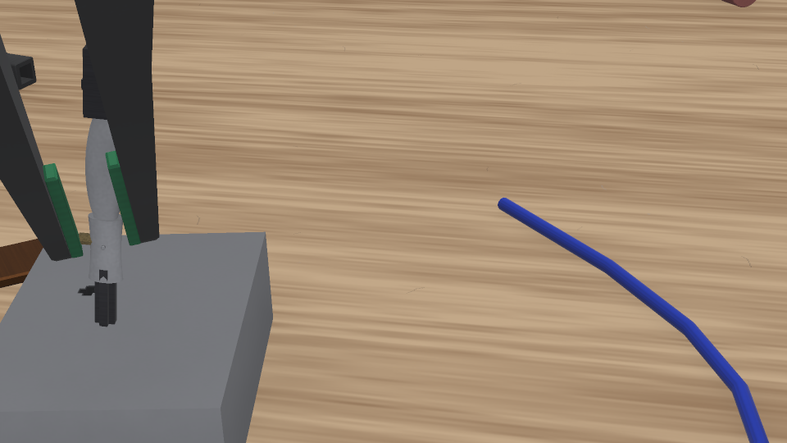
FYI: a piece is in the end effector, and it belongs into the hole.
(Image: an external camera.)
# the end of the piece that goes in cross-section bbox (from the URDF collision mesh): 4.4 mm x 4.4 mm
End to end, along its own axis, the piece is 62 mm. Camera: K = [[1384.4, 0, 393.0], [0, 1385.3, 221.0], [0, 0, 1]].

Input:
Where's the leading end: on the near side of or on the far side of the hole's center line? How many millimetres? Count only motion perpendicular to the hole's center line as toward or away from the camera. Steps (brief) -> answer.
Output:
Leading end at (105, 321), hole at (88, 290)
Gap along the axis ≈ 9.0 mm
Pushed straight in, it lands at (111, 357)
Its miss has a component of 69.1 px to the near side
Scale that way ≈ 2.09 px/mm
Offset = 69.1 / 2.09 = 33.1 mm
=> 33.1 mm to the near side

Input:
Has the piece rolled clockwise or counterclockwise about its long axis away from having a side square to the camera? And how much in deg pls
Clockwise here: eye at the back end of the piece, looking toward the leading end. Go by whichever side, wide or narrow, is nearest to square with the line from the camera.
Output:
13 degrees clockwise

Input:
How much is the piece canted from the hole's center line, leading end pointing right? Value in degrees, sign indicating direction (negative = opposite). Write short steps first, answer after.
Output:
Leading end at (105, 321)
30 mm back along its center line: (105, 196)
If it were straight, that would be at (87, 195)
The difference has a component of 18.5 px right
At about 4.93 px/mm, that's 18.5 / 4.93 = 3.8 mm
Its back end leans asin(3.8 / 30) = 7° that way, so its leading end points left
=> -7

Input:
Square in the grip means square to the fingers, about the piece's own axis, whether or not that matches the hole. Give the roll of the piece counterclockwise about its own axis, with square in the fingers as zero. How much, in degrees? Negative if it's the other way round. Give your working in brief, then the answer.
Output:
Across its leading end, its midline runs from (95, 320) to (115, 322)
Square in the fingers, that would run from (95, 322) to (116, 321)
So it's rolled about 16° clockwise
=> -16
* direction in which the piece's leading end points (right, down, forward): [-0.09, 0.90, 0.43]
